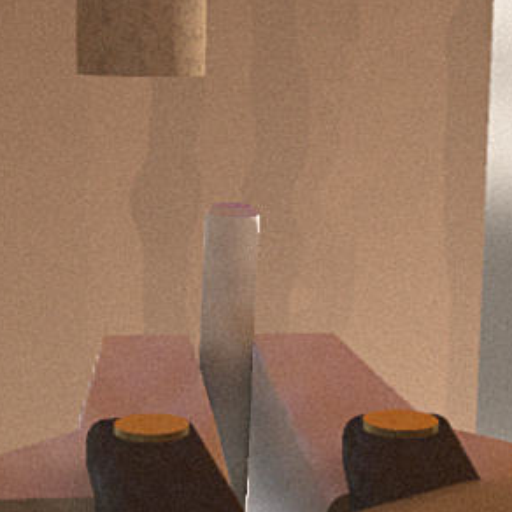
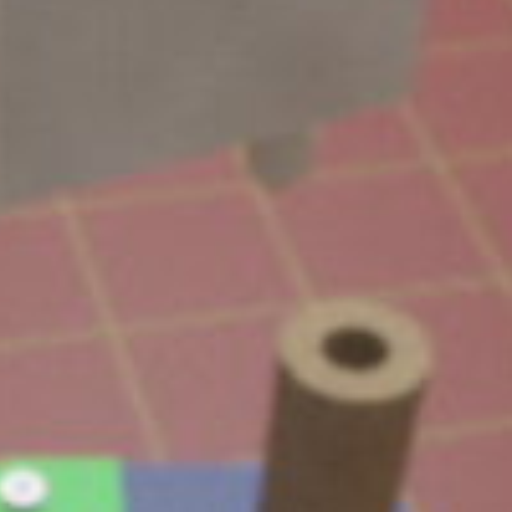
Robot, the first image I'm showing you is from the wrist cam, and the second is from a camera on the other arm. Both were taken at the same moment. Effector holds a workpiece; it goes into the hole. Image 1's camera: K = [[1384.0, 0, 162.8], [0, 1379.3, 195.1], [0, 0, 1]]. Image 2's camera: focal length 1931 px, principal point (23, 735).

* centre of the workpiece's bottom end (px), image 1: (232, 205)
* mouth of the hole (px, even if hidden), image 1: (140, 74)
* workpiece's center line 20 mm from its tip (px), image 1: (222, 428)
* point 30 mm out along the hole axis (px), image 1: (137, 404)
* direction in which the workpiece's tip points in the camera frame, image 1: [0.04, -0.99, -0.13]
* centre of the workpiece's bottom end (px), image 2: (276, 175)
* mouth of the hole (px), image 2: (355, 349)
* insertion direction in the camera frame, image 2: [-0.01, 0.63, 0.78]
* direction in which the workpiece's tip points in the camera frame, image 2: [-0.03, 0.61, 0.79]
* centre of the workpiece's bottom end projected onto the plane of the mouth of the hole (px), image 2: (260, 297)
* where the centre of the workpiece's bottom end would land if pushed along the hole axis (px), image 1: (235, 77)
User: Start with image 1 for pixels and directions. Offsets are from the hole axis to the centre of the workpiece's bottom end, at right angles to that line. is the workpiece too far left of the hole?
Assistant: no
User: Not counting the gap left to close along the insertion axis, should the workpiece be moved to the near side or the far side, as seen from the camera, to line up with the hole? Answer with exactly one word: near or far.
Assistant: far
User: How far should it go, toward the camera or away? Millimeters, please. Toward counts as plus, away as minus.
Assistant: -3.6 mm
